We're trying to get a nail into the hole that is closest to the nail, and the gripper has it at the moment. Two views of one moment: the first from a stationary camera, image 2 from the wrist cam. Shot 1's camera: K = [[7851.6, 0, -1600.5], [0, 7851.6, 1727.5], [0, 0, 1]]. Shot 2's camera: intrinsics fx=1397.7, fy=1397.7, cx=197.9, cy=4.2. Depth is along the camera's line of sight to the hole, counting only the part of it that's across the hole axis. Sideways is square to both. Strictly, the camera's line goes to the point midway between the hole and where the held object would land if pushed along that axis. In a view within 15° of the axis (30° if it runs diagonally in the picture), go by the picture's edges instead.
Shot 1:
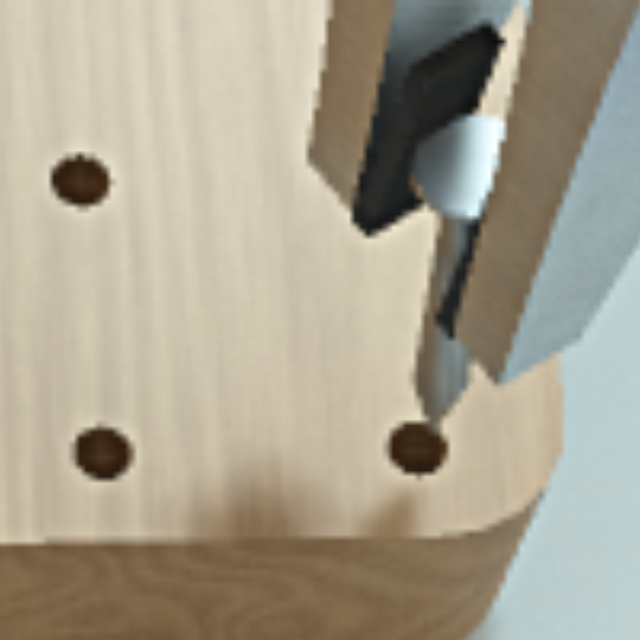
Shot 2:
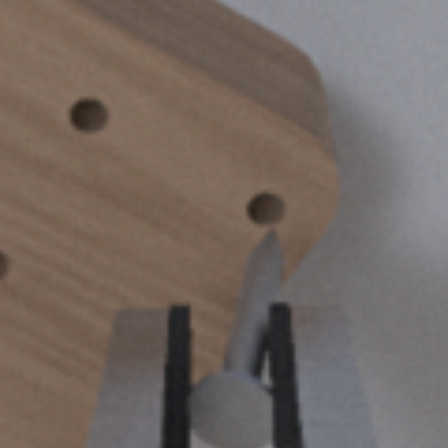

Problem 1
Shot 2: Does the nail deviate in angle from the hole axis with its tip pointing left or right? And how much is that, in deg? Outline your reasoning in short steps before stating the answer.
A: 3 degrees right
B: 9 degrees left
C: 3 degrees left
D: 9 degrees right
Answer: Tip at (272, 230)
30 mm back along its center line: (237, 394)
If it were straight, that would be at (283, 395)
The difference has a component of 46.3 px left
At about 9.86 px/mm, that's 46.3 / 9.86 = 4.7 mm
Its rear end leans asin(4.7 / 30) = 9° that way, so its tip points right
=> D
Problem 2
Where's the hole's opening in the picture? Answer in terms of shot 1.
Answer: (417, 448)
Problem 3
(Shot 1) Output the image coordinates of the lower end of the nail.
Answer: (432, 428)
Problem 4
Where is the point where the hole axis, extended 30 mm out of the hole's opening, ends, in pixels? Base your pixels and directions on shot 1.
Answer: (496, 256)
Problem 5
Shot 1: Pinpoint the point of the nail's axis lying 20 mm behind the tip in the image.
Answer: (458, 273)
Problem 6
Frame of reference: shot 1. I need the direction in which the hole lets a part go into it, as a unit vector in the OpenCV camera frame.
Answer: [0.04, 0.34, 0.94]
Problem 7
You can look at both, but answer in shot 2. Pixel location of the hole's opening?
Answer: (266, 209)
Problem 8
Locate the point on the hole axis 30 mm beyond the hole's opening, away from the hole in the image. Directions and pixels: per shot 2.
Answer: (275, 366)
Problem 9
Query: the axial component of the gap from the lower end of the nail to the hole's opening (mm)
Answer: 4.4
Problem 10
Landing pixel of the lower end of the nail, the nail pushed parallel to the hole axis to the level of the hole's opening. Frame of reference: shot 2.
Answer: (271, 210)
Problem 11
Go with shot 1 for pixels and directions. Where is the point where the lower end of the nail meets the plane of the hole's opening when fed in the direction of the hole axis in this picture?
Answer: (421, 455)
